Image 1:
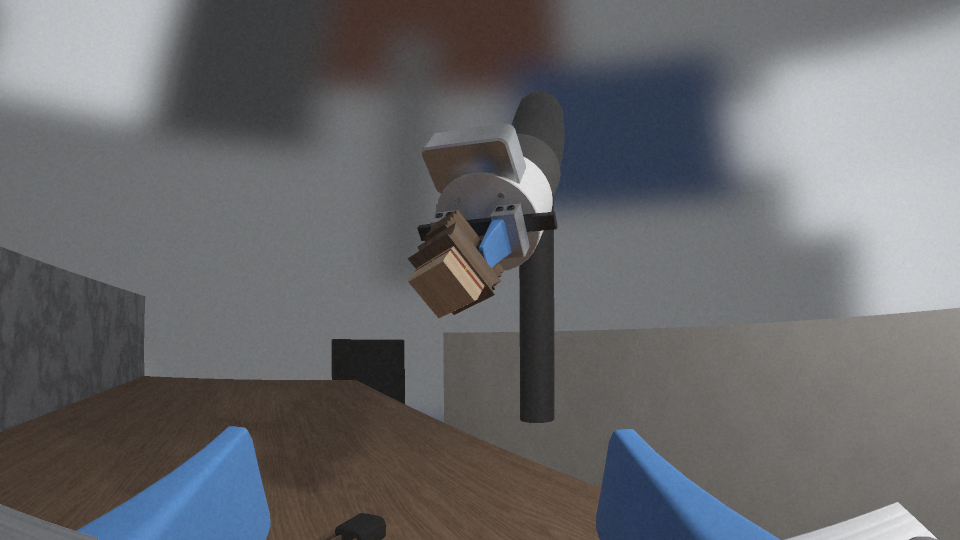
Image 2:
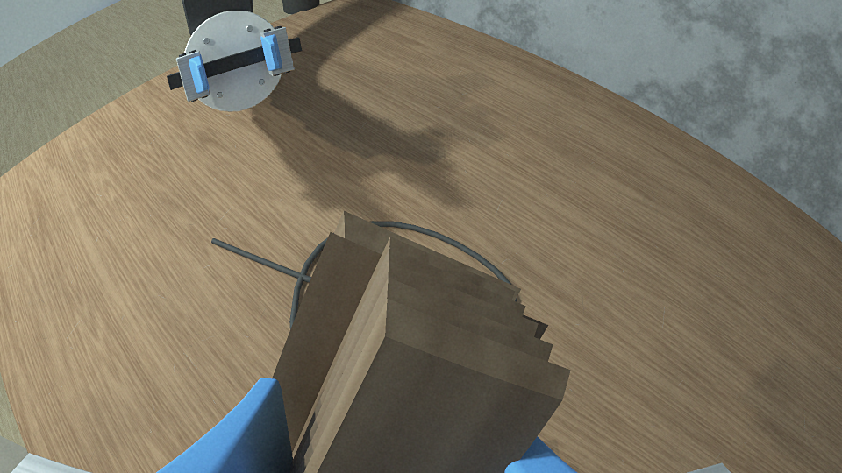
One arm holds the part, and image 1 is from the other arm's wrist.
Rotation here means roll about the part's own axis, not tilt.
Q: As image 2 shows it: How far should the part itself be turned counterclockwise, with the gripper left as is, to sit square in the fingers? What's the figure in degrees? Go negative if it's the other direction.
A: 24

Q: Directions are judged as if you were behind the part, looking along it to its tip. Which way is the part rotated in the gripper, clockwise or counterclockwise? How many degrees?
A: Clockwise, 24°

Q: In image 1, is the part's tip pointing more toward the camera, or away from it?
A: Toward

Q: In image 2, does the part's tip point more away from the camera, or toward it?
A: Away
